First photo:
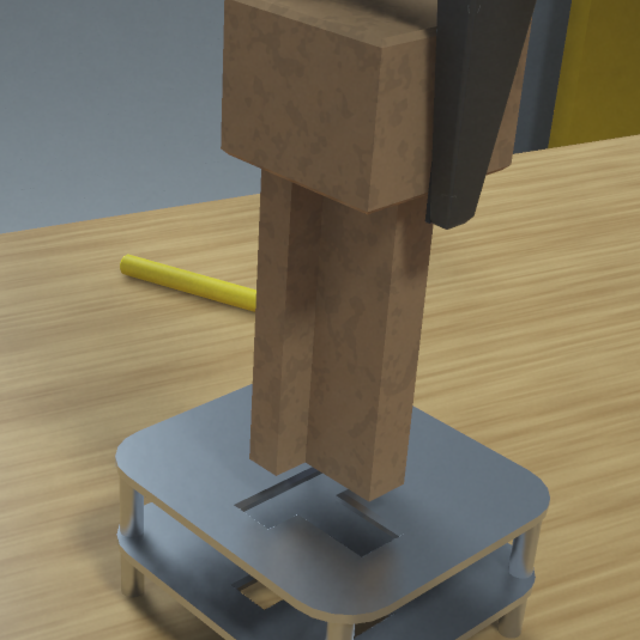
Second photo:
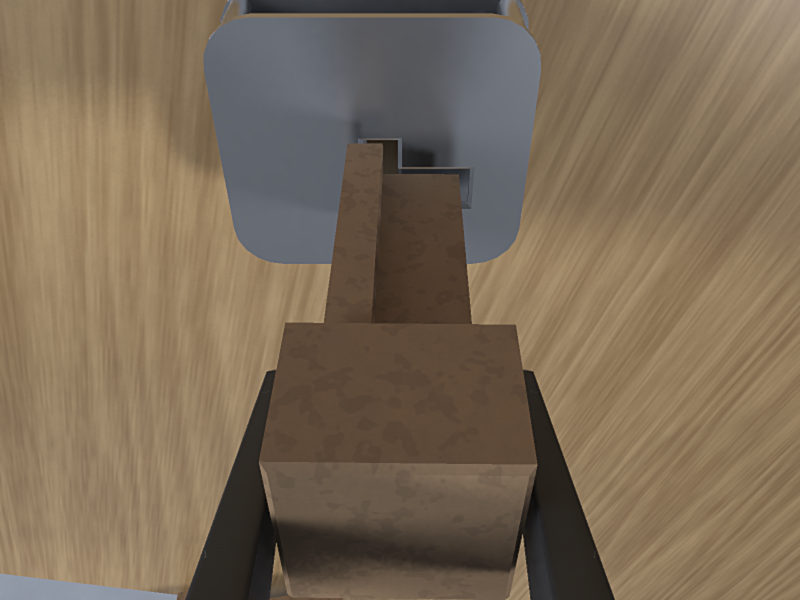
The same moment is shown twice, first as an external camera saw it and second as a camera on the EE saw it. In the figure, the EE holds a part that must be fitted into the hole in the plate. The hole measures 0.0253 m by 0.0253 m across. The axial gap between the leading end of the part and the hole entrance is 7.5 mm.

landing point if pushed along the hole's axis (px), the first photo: [337, 496]
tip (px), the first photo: [340, 464]

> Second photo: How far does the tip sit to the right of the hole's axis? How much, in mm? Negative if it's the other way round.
-3

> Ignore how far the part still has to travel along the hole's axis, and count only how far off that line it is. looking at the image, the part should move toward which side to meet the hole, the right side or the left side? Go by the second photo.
the right side
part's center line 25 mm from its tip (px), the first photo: [349, 349]

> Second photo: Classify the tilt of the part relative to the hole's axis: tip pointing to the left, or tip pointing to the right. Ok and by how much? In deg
1° right
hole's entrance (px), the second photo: [416, 188]
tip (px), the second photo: [403, 191]
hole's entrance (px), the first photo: [333, 511]
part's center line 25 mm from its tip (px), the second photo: [402, 260]
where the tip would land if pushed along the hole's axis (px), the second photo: [403, 173]
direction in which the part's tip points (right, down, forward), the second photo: [0.01, -0.67, 0.75]
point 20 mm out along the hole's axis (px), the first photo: [340, 423]

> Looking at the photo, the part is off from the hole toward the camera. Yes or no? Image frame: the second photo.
Yes

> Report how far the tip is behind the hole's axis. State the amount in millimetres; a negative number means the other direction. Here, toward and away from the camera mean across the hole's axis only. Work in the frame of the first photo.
5

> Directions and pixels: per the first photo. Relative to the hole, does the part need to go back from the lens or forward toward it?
Forward toward the lens, 5 mm.

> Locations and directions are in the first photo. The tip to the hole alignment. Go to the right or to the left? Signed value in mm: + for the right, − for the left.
-1
